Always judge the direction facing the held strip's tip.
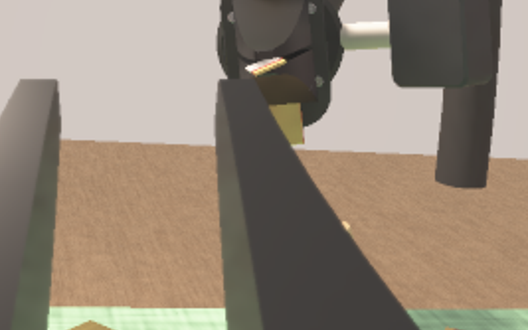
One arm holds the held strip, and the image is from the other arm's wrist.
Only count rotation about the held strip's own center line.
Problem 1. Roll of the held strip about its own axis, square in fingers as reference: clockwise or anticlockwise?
anticlockwise
